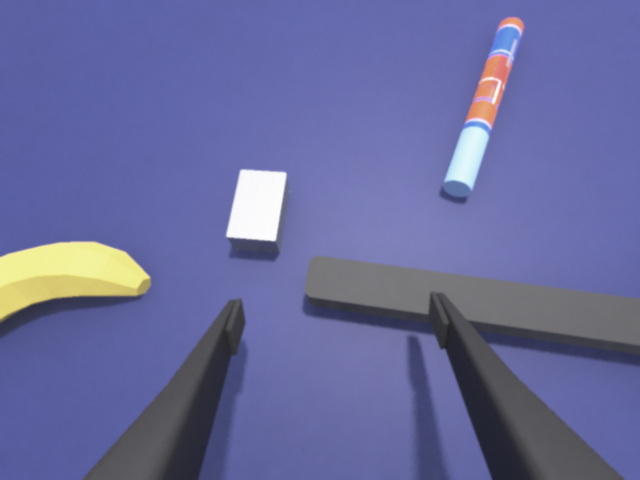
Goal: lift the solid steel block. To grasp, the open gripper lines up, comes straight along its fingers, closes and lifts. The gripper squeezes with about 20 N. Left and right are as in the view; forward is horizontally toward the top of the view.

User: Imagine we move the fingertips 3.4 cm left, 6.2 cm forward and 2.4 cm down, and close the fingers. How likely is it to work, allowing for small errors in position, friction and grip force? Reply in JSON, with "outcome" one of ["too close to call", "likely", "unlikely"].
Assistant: {"outcome": "likely"}

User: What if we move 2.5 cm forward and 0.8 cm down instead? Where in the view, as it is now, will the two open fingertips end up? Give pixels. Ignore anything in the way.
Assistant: (251, 264) and (419, 257)

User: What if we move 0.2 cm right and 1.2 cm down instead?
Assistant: (253, 316) and (427, 310)

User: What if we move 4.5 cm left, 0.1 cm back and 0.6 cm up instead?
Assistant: (138, 311) and (326, 305)

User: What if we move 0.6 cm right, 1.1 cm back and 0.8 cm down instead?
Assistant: (259, 338) and (442, 332)

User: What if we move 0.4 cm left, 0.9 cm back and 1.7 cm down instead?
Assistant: (242, 337) and (415, 331)

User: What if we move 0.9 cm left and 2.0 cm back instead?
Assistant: (220, 356) and (413, 351)

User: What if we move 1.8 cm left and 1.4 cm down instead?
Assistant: (214, 317) and (386, 311)
